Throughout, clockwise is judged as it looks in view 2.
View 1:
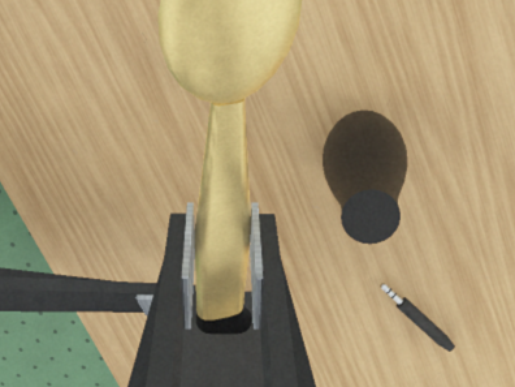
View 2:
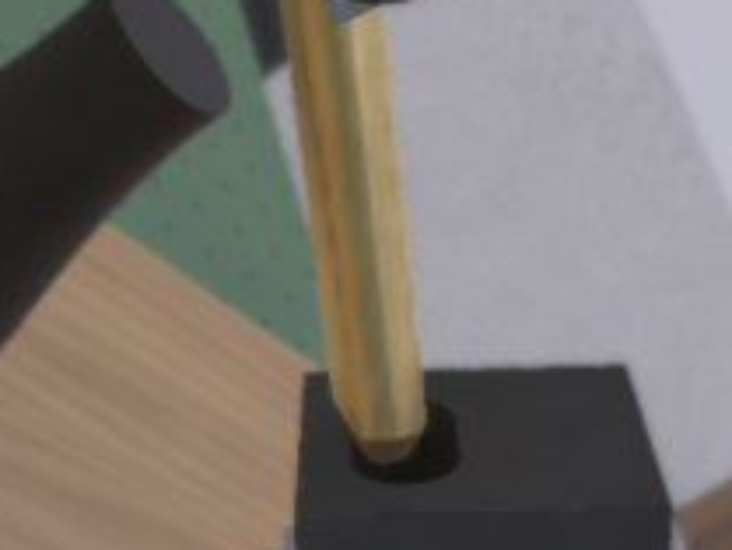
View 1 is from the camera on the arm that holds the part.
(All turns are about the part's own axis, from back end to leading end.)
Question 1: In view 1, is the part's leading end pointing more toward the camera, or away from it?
Away

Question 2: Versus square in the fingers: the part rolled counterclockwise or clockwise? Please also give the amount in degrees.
Counterclockwise, 13°
